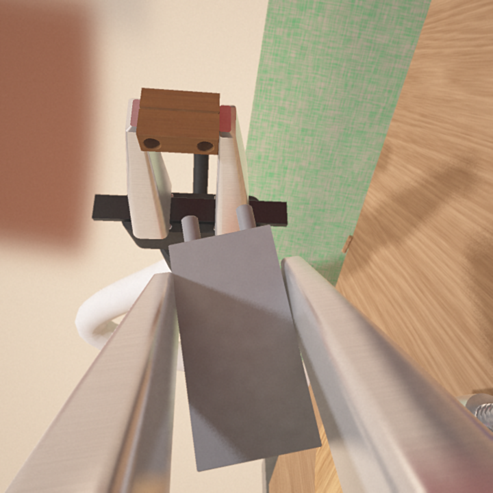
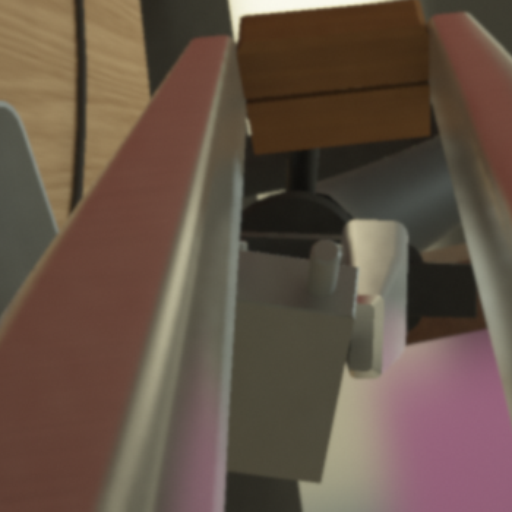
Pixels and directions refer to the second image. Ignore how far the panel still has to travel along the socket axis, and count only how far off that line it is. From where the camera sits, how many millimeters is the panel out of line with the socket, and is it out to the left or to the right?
15.4 mm, to the left
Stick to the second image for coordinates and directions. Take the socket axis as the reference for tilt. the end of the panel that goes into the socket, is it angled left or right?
right
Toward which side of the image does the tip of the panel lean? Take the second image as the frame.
Right
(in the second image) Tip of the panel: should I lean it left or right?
Left.
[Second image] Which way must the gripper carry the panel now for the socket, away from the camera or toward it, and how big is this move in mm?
Away from the camera, 1.0 mm.
